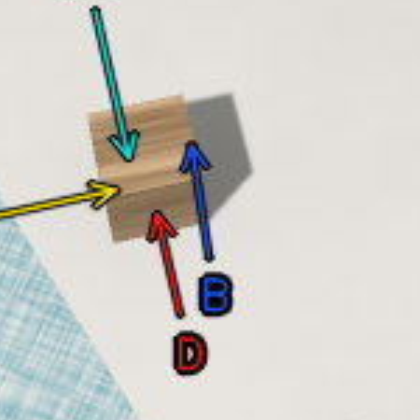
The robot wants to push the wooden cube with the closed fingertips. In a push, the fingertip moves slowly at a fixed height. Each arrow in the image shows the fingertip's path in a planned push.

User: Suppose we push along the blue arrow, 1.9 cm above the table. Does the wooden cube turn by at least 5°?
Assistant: Yes.
